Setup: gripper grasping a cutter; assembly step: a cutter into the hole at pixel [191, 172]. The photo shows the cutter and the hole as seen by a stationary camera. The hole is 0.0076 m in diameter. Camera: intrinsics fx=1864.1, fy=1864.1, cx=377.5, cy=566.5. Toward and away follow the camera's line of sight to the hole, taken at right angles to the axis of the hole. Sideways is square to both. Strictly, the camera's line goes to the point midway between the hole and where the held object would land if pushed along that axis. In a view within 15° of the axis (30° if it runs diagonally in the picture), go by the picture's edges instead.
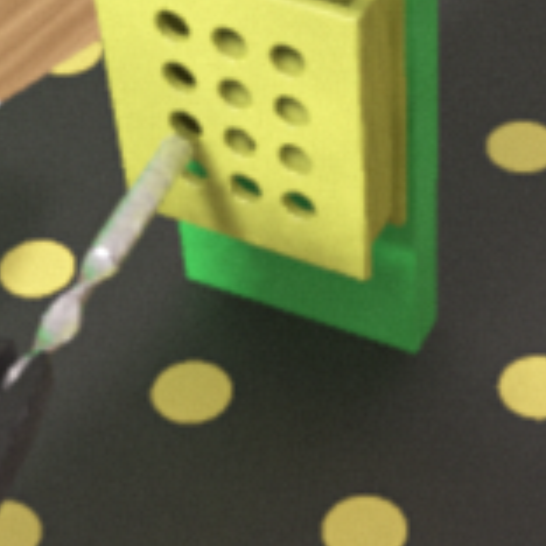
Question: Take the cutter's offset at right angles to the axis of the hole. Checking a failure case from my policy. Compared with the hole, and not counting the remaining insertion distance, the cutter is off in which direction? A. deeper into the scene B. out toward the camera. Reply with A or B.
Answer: B
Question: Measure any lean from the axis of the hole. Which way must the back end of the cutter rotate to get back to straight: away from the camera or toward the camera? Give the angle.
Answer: Toward the camera, 8°
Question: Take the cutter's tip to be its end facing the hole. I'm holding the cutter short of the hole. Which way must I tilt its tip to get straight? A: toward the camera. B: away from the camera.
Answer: B
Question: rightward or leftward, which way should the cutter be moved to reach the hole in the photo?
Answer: rightward
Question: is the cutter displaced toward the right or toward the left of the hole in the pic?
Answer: toward the left
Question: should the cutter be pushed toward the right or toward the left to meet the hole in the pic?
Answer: toward the right
